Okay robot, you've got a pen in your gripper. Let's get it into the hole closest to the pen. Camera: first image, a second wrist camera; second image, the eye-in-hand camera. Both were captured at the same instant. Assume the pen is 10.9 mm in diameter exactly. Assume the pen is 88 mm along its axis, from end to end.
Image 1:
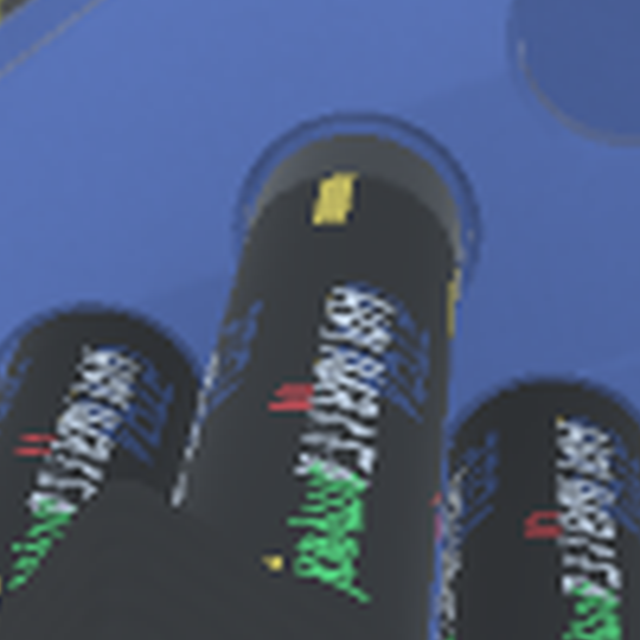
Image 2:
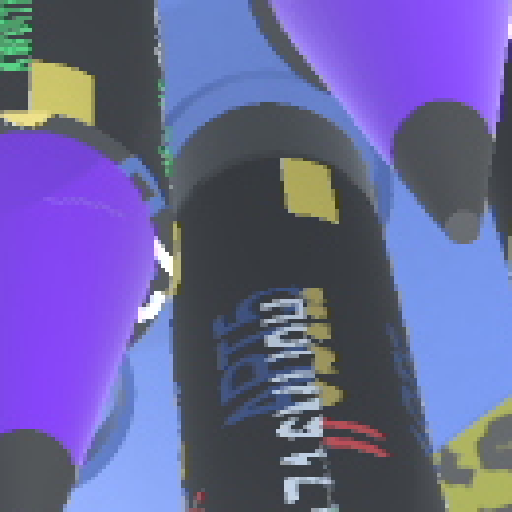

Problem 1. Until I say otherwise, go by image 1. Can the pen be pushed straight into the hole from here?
Yes. It's lined up and straight, so slide it straight in.
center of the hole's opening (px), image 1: x=356, y=234
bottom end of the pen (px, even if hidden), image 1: x=356, y=230
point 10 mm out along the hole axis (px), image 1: x=346, y=293
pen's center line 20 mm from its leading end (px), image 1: x=333, y=358
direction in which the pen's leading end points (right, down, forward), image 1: [0.10, -0.43, 0.90]
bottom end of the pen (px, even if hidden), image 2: x=267, y=198
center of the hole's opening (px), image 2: x=266, y=192
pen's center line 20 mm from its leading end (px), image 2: x=290, y=356
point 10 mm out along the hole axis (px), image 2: x=277, y=268
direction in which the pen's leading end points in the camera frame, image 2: [-0.10, -0.54, 0.84]
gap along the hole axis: 0.2 mm
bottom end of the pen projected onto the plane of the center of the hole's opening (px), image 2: x=266, y=197
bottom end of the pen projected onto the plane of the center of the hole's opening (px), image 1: x=356, y=229
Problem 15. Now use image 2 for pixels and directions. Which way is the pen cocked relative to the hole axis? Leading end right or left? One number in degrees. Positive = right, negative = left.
0
